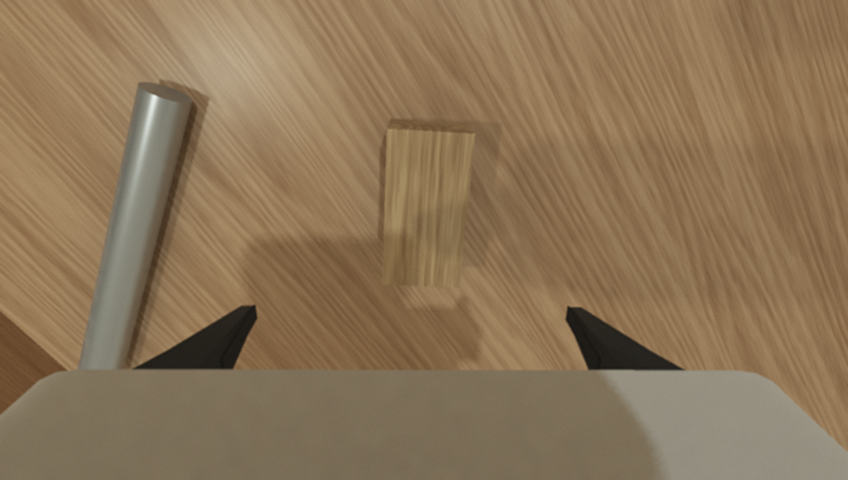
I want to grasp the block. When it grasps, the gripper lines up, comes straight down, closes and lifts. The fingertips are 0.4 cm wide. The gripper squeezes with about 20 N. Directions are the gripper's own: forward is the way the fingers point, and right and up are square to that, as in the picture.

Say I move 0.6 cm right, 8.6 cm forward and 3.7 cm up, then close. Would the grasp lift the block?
No

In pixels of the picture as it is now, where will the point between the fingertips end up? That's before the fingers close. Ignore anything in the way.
[428, 121]

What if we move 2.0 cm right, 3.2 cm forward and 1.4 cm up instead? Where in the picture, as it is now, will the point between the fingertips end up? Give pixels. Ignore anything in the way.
[475, 221]

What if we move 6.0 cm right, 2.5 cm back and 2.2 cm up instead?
[711, 281]
